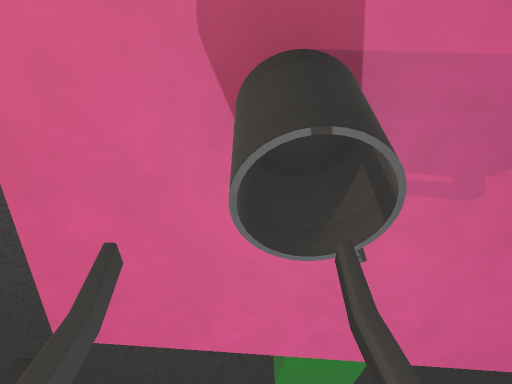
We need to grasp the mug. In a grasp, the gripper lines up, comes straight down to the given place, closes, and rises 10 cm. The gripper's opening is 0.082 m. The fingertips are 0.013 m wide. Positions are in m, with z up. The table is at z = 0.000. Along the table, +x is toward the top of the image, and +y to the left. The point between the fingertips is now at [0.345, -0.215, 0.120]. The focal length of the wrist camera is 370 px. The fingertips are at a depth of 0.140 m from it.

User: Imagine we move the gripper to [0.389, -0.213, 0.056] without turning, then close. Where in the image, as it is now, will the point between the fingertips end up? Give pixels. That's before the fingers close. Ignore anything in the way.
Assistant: [226, 74]

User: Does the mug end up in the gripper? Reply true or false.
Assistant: false

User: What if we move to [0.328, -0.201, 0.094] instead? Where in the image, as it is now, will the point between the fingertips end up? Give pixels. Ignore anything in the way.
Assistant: [203, 233]

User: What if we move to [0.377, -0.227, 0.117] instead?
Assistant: [259, 181]
